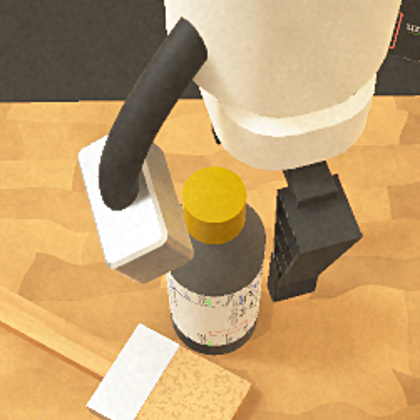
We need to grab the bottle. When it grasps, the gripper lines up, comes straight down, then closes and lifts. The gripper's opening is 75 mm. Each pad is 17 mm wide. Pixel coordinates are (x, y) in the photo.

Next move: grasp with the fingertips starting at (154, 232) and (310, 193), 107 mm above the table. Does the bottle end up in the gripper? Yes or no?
Yes
